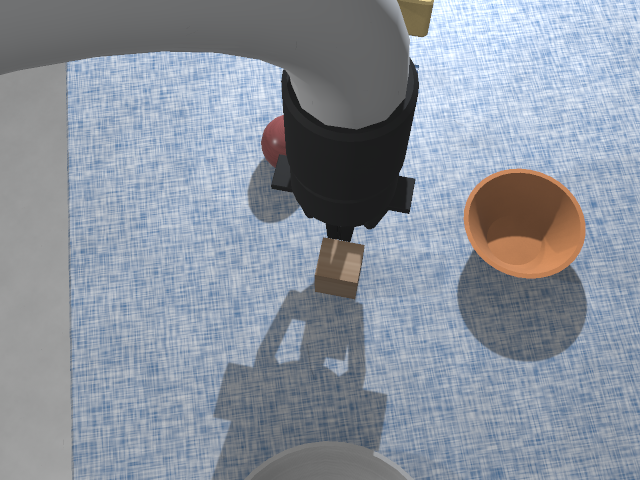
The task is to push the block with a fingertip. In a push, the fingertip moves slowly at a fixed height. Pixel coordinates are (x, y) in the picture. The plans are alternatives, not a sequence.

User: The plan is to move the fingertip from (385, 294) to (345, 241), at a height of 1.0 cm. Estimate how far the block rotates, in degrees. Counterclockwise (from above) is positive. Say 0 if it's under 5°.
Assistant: 41

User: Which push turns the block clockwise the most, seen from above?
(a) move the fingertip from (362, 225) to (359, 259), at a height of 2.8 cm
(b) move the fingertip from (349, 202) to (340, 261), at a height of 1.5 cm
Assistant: (a)

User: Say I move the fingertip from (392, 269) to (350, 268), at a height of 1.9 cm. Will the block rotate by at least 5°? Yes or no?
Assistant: No
